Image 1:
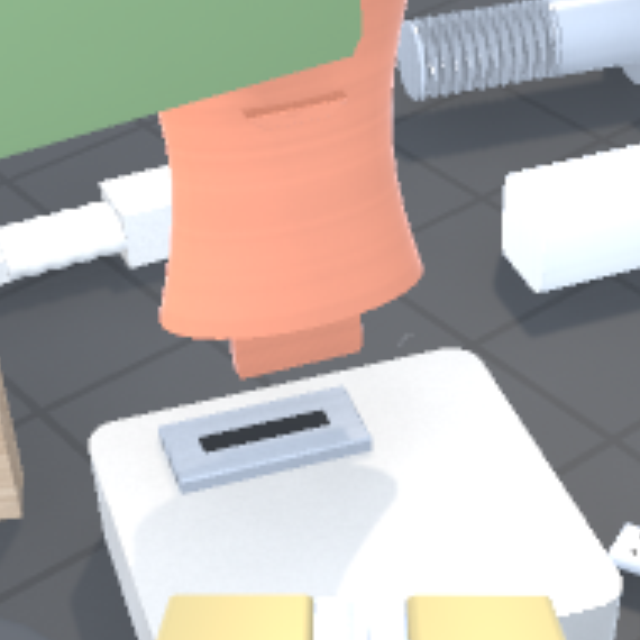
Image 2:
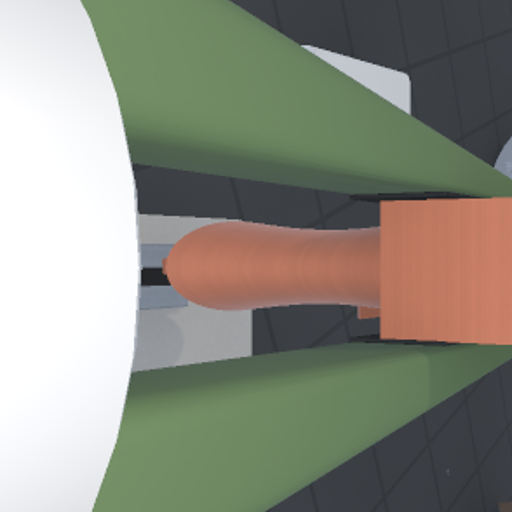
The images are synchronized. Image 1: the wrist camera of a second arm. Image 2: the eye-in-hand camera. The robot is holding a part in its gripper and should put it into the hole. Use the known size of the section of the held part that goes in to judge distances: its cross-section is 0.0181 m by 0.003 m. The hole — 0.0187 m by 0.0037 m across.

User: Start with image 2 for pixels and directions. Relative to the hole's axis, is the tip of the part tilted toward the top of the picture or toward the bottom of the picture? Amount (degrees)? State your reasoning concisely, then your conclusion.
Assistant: Tip at (196, 265)
50 mm back along its center line: (417, 267)
If it were straight, that would be at (420, 270)
The difference has a component of 2.3 px toward the top of the picture
At about 5.77 px/mm, that's 2.3 / 5.77 = 0.4 mm
Its tail end leans asin(0.4 / 50) = 0° that way
So: 0 deg

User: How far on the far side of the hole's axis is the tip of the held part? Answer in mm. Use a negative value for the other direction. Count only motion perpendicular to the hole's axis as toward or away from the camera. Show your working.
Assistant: Image 2: tip at (196, 265), hole at (135, 277)
Image 1: tip at (298, 359), hole at (264, 430)
Let g be the gap along the axis, d the offset away from image 2's camera, and s the offset downward in image 2
s ≈ -2.6 mm
In image 2 it looks 10.8 mm out along the axis: 0.69 g + 0.73 d + 0.01 s = 10.8
In image 1 it looks 5.4 mm across the axis (right is positive): 0.98 d + 0.2 s = 5.4
Solving: g = 9.3 mm, d = 6.0 mm
So: +6.0

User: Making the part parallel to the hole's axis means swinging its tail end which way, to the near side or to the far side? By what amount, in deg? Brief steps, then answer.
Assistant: Tip at (196, 265)
50 mm back along its center line: (417, 267)
If it were straight, that would be at (420, 270)
The difference has a component of 3.1 px to the near side
At about 2.84 px/mm, that's 3.1 / 2.84 = 1.1 mm
Its tail end leans asin(1.1 / 50) = 1° that way, so its tip points to the far side
So: Far side, 1 deg
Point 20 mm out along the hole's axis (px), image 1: (256, 314)
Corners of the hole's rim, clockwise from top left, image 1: (197, 437), (323, 409), (330, 424), (204, 453)
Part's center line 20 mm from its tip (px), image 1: (288, 235)
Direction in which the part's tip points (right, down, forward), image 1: [0.04, 0.69, 0.72]
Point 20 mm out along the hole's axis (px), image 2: (217, 279)
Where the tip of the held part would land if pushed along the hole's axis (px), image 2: (160, 264)
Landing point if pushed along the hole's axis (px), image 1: (300, 411)

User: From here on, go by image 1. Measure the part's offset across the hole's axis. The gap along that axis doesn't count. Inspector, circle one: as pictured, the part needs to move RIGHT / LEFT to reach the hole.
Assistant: Left

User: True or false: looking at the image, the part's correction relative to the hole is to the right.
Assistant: False
